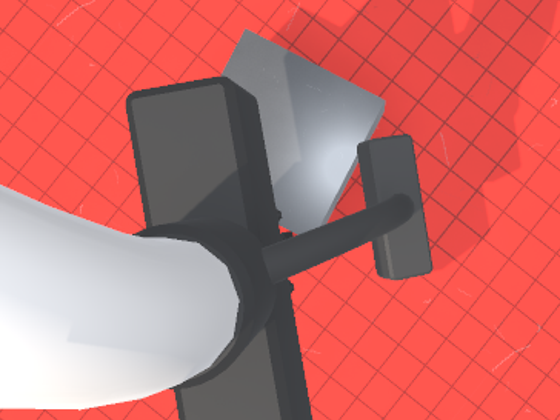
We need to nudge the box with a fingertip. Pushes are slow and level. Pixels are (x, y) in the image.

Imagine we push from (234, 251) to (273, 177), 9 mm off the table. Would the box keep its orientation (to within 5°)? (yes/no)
yes

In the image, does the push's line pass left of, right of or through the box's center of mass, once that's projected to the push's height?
Through it

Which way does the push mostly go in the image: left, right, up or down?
up
